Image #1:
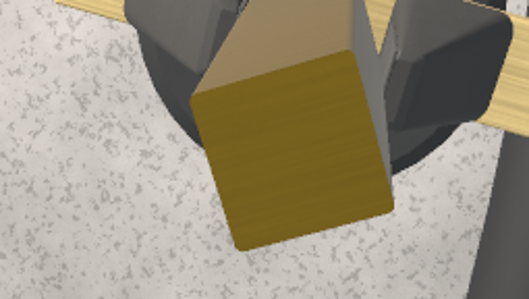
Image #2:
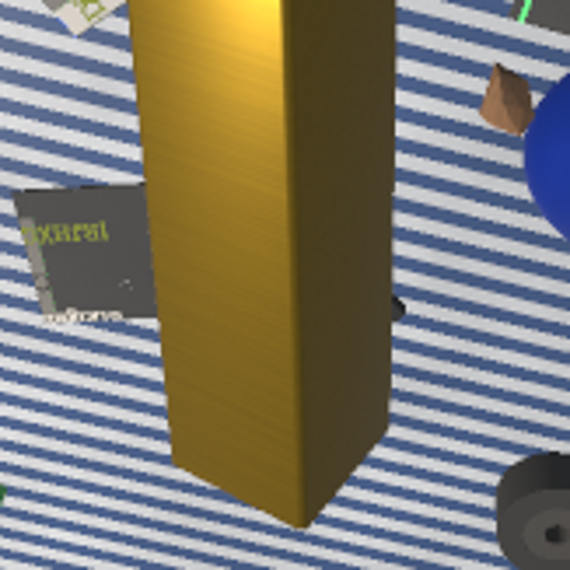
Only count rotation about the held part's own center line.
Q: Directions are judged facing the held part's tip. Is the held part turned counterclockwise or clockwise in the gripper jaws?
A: Counterclockwise
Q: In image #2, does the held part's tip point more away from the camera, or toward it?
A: Away
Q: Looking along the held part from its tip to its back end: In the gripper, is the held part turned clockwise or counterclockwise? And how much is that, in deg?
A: 32° counterclockwise
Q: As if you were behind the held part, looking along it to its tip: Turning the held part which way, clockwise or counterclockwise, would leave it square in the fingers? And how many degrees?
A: 32° counterclockwise
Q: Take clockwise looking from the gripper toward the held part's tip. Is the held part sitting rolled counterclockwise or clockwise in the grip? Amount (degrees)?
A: 32° clockwise
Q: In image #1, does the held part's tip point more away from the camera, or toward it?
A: Toward
